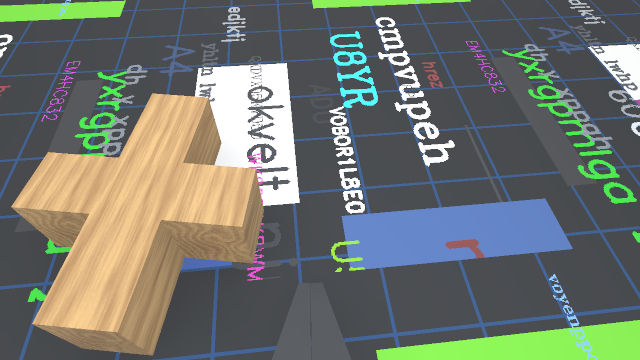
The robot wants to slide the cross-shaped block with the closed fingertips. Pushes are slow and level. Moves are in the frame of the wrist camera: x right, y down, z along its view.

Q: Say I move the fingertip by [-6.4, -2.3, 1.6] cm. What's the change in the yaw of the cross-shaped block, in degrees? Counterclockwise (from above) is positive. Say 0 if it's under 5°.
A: 0
